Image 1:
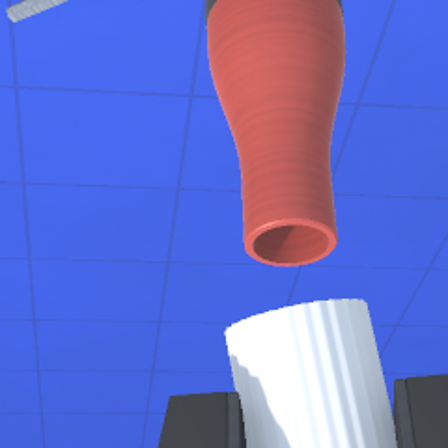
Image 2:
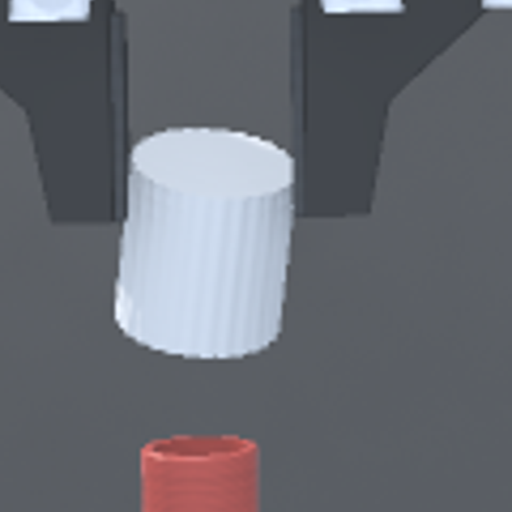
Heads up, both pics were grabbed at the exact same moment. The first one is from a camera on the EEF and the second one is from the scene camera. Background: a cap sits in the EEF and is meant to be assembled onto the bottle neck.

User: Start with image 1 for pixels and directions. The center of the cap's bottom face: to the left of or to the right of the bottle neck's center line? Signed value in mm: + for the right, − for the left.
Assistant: 0.0
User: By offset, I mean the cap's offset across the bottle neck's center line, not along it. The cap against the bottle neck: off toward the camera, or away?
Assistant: toward the camera
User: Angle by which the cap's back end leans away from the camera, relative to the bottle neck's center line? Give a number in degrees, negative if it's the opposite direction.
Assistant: 15.9
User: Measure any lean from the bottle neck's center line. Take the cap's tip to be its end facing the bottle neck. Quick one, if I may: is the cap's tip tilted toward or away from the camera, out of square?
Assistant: Toward
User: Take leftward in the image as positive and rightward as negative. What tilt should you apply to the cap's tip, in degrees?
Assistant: -7.3°
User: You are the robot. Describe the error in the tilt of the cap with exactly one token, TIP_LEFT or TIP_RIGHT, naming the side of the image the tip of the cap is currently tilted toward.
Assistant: TIP_LEFT
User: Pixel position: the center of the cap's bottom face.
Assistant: [296, 318]
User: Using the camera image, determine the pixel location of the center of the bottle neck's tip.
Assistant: [291, 244]
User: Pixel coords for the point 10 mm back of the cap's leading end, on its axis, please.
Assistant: [315, 413]
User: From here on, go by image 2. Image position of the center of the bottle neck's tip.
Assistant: [199, 446]
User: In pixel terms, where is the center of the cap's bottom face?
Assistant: [197, 321]
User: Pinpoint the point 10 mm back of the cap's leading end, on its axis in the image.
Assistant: [207, 222]
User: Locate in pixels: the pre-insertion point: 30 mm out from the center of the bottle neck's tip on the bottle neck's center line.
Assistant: [191, 121]
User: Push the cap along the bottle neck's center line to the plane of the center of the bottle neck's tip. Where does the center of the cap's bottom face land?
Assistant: [199, 439]
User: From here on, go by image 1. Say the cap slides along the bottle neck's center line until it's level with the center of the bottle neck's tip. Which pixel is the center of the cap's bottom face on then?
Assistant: [289, 228]
